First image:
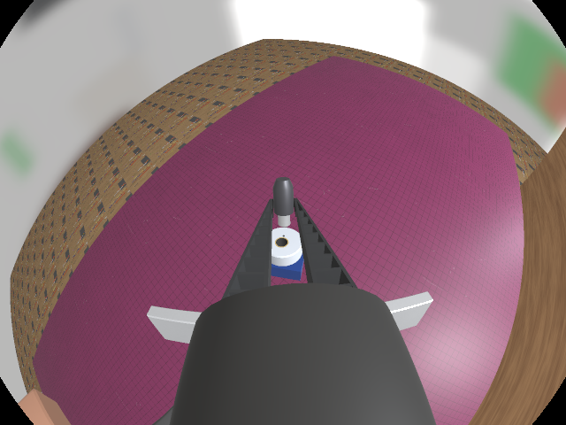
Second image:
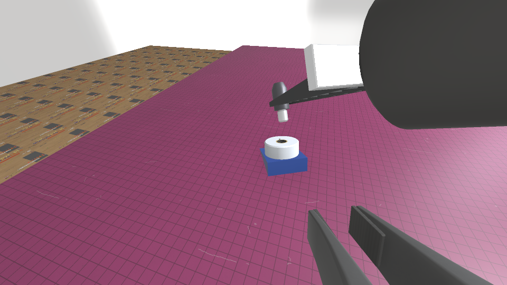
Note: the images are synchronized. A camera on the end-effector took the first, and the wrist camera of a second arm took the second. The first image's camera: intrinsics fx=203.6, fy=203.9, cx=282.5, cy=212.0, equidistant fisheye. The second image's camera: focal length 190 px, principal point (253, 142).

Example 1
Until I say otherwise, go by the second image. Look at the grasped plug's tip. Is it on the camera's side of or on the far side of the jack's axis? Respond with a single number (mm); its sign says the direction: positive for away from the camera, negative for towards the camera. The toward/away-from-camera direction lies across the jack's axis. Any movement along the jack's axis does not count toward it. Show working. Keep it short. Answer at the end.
The second image: leading end at (283, 121), jack at (281, 141)
The first image: leading end at (284, 225), jack at (281, 242)
Let g be the gap along the axis, d the offset away from the second image's camera, and s the offset to the right in the second image
s ≈ 2.5 mm
In the second image it looks 22.5 mm out along the axis: 0.95 g + 0.32 d = 22.5
In the first image it looks 3.4 mm across the axis (right is positive): 0.55 d + 0.84 s = 3.4
Solving: g = 22.9 mm, d = 2.4 mm
Final answer: 2.4
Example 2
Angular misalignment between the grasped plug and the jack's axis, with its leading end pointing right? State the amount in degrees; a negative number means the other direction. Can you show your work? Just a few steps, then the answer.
Leading end at (283, 121)
30 mm back along its center line: (280, 95)
If it were straight, that would be at (283, 95)
The difference has a component of 3.3 px left
At about 0.9 px/mm, that's 3.3 / 0.9 = 3.7 mm
Its rear end leans asin(3.7 / 30) = 7° that way, so its leading end points right
Final answer: 7
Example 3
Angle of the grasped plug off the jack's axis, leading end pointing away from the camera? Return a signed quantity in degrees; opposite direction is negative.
-13
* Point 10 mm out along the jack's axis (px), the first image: (281, 235)
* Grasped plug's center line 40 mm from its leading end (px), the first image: (282, 183)
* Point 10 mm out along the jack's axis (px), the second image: (281, 133)
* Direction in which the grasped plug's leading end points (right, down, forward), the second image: [0.15, 0.99, 0.09]
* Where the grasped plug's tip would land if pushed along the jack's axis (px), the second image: (283, 140)
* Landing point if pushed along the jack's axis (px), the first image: (285, 241)
